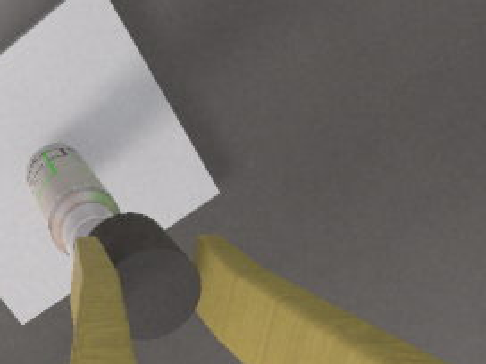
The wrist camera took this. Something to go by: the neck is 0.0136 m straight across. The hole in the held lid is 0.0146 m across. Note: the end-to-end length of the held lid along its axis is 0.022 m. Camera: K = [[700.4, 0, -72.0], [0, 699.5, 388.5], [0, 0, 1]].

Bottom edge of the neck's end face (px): x=93, y=270
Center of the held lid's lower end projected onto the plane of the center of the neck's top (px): x=108, y=232
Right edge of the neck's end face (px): x=125, y=243
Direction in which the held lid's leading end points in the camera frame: [0.00, -0.52, 0.86]
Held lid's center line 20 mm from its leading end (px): x=147, y=291
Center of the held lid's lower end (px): x=123, y=255
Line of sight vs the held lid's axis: 25 deg
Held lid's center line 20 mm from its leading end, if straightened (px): x=147, y=291
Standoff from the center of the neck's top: 15.2 mm

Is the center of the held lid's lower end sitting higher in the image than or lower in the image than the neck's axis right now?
Higher
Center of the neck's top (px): x=96, y=243

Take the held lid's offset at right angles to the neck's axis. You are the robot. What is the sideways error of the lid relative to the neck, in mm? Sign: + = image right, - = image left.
+2.5 mm
